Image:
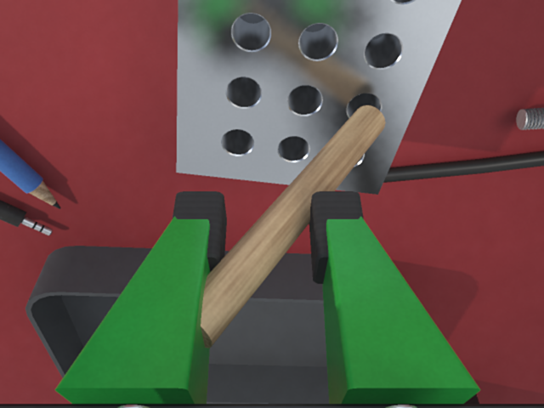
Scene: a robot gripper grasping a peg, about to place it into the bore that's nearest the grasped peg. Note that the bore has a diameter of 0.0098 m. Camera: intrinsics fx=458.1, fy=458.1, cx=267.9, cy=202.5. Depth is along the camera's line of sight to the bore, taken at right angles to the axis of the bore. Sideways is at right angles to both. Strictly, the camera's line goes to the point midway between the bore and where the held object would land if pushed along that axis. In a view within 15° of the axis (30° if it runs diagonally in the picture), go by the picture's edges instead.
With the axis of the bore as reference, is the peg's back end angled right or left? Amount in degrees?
left, 31 degrees
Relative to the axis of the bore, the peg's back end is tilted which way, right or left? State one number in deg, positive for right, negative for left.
-31
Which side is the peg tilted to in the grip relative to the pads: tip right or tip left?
right
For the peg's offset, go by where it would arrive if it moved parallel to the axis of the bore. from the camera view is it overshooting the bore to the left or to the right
to the right
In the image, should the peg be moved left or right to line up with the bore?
Left
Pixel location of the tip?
x=369, y=120
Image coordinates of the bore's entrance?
x=364, y=108
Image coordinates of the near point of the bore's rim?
x=360, y=94
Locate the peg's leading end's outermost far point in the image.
x=372, y=134
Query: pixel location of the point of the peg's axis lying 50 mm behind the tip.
x=275, y=231
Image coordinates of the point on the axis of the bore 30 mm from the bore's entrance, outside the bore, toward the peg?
x=382, y=174
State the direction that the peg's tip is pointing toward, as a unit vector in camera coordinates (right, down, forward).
[0.55, -0.60, 0.59]
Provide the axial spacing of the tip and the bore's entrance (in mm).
6.3 mm
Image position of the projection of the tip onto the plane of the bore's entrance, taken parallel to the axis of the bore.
x=366, y=108
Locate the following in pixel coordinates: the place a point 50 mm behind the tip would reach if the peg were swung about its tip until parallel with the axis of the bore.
x=408, y=256
